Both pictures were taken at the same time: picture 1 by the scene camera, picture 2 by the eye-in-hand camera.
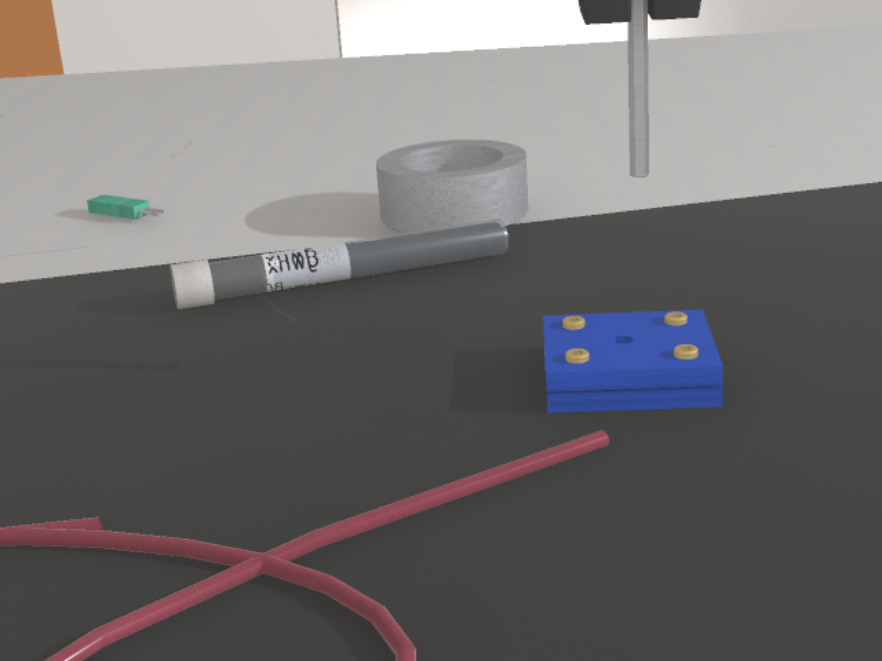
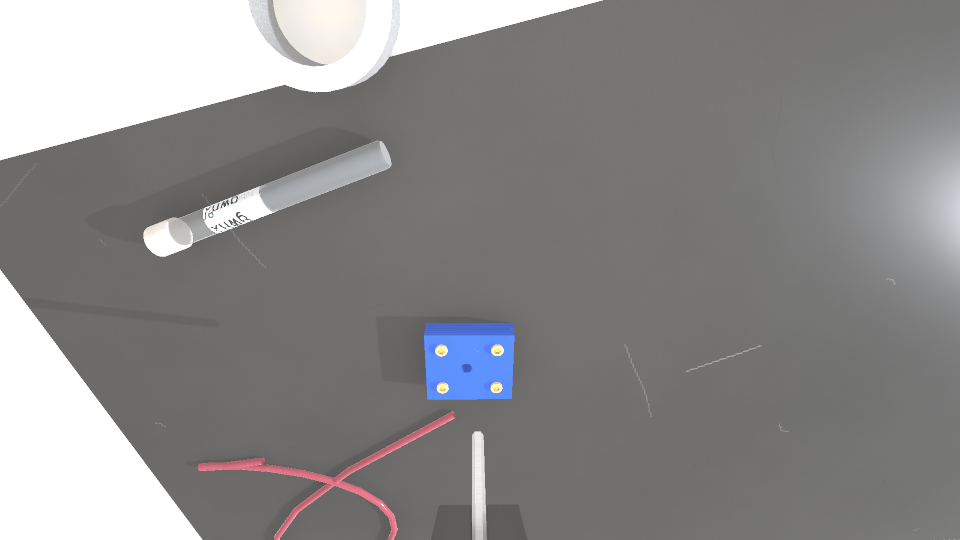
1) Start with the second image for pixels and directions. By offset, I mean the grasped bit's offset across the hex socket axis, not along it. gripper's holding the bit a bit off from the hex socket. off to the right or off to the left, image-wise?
to the right
